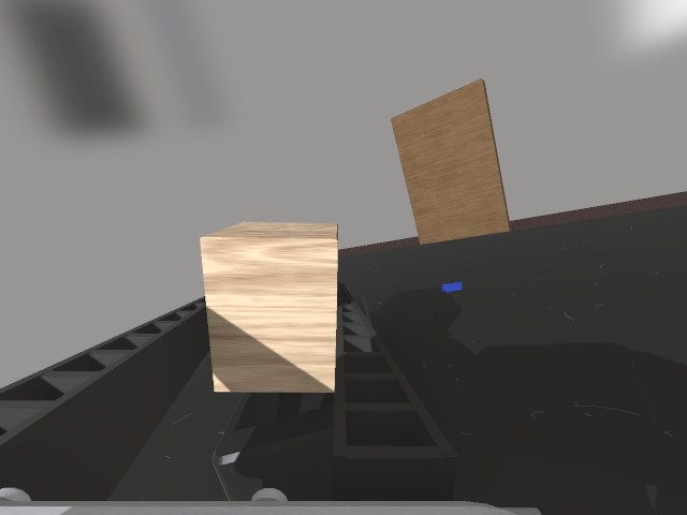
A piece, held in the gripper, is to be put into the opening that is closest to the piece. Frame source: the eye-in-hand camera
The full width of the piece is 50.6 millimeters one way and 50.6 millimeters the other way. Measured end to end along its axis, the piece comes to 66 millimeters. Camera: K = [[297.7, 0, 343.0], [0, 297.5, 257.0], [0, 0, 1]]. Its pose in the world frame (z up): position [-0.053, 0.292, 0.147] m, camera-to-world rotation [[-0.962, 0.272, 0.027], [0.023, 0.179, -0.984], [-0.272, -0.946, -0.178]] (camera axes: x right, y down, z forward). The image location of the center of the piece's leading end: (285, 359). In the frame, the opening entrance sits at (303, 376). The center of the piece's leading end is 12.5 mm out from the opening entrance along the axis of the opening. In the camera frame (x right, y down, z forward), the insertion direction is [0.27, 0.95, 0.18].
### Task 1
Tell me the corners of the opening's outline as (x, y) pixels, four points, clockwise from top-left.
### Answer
(267, 363), (349, 340), (355, 395), (239, 426)
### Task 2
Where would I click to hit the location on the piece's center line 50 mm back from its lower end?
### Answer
(283, 262)
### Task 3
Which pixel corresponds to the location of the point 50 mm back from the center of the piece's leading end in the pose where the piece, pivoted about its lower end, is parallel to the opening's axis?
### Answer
(253, 265)
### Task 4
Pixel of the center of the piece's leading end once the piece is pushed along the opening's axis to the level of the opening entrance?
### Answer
(293, 380)
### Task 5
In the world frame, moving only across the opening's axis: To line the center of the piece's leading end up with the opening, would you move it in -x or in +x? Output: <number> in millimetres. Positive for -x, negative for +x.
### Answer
+5.2
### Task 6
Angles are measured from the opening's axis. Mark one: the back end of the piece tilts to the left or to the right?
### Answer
right
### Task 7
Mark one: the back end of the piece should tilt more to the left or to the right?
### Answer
left
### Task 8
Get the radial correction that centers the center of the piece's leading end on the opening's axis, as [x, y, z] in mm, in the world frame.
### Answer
[-5.2, -1.3, 0.0]
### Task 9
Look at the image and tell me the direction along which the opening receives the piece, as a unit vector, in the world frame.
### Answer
[0.00, 0.00, -1.00]
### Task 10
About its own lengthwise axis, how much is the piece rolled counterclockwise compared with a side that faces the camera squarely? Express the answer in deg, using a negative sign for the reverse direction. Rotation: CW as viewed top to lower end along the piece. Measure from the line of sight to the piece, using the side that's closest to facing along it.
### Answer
-11
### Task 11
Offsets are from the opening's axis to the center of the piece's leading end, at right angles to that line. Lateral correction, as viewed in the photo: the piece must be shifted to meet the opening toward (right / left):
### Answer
Right
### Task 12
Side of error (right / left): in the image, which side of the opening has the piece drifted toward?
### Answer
Left
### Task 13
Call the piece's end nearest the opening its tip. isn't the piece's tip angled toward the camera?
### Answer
no
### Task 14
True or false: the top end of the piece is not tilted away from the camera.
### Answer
True
